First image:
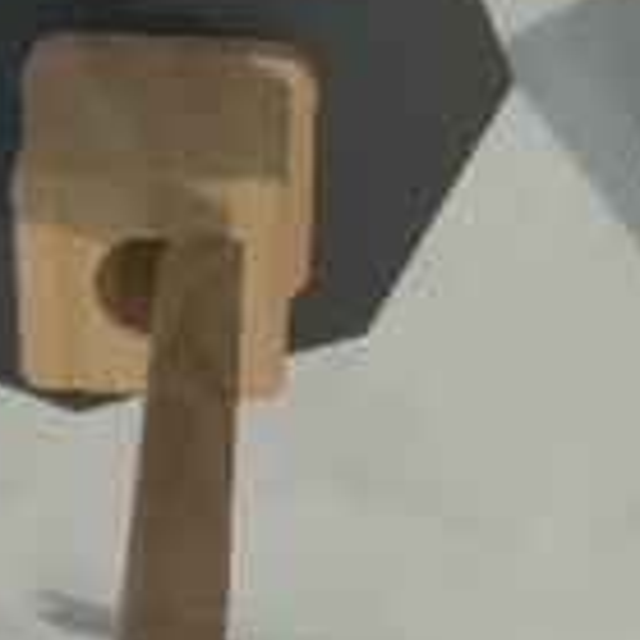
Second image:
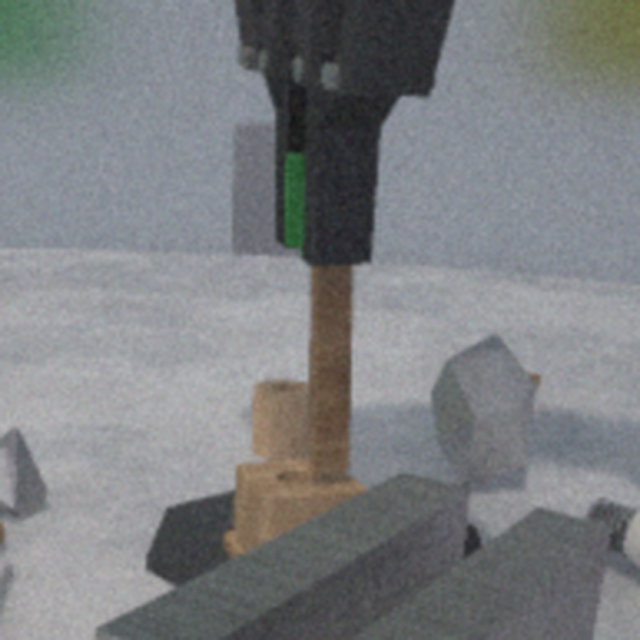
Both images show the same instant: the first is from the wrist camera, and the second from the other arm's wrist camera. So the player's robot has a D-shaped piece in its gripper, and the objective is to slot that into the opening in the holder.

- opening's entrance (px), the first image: (150, 289)
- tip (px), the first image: (212, 276)
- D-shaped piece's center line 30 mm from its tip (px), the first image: (191, 578)
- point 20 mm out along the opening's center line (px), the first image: (124, 458)
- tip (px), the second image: (328, 468)
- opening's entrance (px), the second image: (300, 476)
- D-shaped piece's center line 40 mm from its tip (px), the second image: (331, 282)
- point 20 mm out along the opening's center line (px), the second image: (304, 386)
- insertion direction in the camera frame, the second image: [-0.01, 0.92, 0.39]
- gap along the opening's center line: 3 mm
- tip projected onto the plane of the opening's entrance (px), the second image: (327, 483)
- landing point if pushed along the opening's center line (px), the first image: (214, 251)
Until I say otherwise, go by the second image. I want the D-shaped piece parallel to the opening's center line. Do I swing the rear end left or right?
right
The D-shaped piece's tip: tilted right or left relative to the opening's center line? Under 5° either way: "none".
none
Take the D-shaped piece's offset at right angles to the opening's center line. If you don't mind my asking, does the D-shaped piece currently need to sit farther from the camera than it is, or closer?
farther
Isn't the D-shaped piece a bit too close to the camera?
Yes
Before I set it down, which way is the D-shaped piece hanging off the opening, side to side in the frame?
Right
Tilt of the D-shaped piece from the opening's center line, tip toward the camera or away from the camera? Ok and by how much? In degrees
away, 2°
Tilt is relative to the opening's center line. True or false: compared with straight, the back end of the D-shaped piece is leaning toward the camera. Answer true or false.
true
